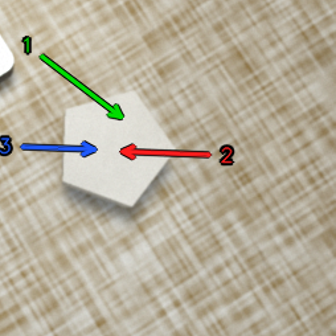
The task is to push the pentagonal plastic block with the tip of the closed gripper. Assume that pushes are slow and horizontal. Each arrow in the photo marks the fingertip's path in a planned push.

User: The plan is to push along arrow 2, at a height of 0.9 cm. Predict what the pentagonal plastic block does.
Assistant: It slides along with almost no turn.

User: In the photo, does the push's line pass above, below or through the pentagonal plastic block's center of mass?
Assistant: Through it

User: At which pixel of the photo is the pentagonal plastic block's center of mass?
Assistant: (111, 149)

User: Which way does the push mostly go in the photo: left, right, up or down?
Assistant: left

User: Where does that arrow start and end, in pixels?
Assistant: From (208, 154) to (122, 151)
